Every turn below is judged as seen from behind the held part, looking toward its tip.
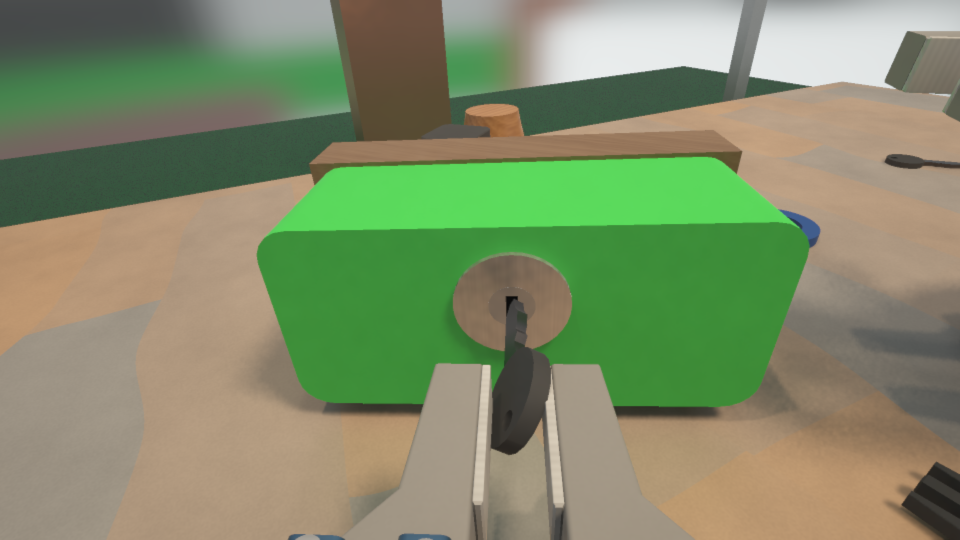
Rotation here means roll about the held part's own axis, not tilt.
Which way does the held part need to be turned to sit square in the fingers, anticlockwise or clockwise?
Anticlockwise
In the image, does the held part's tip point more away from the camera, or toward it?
Away
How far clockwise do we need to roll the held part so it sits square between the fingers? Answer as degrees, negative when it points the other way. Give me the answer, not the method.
-29
